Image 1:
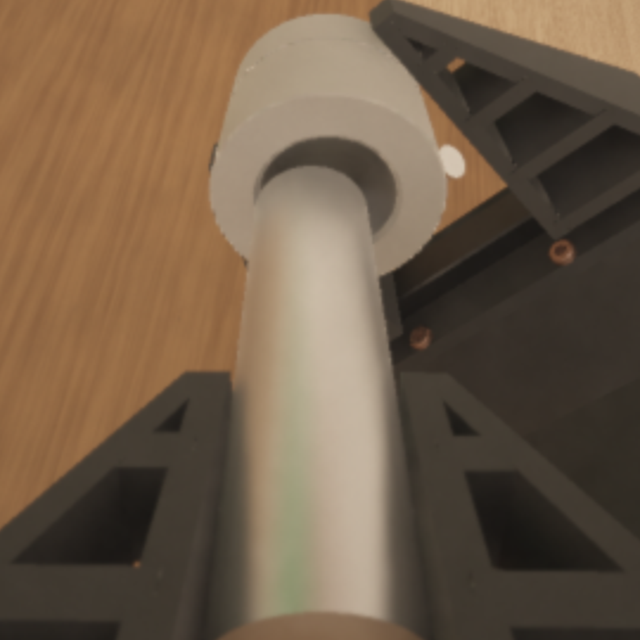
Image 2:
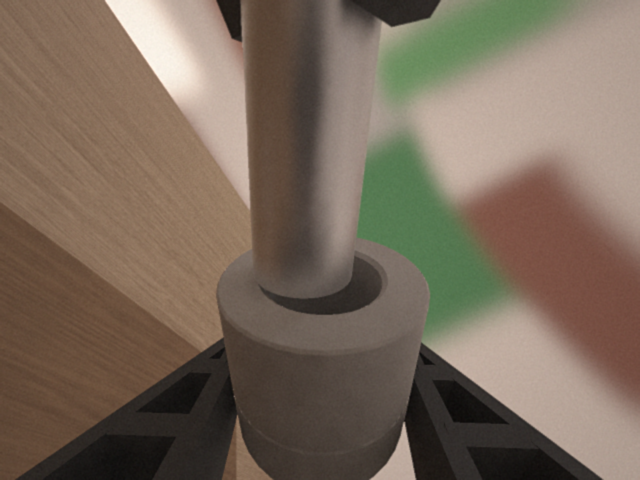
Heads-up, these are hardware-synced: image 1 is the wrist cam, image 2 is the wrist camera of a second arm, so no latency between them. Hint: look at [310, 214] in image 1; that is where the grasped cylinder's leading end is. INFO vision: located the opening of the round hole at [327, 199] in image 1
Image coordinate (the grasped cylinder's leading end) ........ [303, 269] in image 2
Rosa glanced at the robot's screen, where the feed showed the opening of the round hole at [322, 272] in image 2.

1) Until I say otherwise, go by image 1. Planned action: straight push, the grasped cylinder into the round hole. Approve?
Not yet. Tilt the grasped cylinder's tail end 3° farther from the camera, pivoting on its tip. Shift the grasped cylinder 2.6 mm right and 2.4 mm closer to the camera. Then guide it straight in.
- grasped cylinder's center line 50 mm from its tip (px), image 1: [316, 557]
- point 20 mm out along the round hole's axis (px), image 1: [329, 294]
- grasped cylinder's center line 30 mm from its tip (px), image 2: [310, 72]
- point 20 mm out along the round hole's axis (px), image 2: [324, 155]
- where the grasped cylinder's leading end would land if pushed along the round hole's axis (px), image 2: [303, 272]
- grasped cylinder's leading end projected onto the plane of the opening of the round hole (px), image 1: [311, 212]
